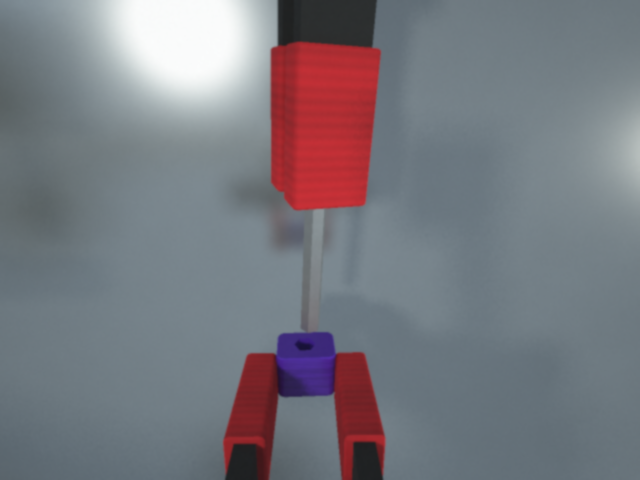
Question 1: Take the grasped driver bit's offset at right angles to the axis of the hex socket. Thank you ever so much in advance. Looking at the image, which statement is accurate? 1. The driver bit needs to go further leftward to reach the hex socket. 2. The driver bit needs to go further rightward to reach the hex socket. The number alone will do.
1

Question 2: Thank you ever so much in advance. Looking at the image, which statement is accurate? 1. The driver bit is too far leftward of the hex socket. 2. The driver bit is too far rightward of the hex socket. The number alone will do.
2

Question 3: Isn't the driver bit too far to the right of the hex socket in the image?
Yes

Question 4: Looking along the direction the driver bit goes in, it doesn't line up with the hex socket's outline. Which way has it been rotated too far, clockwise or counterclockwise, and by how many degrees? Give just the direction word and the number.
counterclockwise 15.8

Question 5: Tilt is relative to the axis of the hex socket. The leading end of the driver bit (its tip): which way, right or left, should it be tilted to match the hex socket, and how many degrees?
Right, 2.1°

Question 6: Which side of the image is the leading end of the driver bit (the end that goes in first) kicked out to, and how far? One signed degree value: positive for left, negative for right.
2.1°

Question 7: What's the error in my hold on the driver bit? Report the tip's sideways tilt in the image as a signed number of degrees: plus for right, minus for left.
-2.1°
